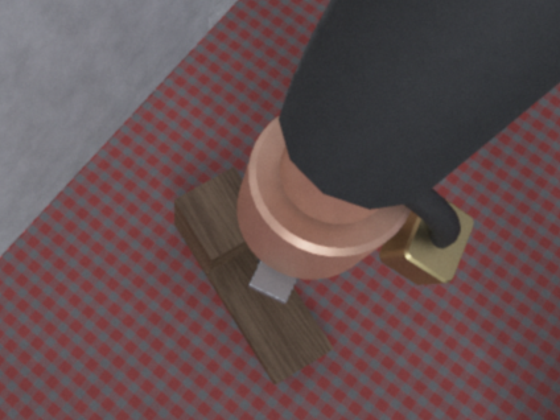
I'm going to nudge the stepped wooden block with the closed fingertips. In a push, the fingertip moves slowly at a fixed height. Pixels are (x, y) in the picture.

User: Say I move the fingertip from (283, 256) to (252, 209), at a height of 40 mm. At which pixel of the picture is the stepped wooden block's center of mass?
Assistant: (235, 252)

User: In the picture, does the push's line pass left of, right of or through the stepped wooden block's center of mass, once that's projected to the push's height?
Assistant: Right of it

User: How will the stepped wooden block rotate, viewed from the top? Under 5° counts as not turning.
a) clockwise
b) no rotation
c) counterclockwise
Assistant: c
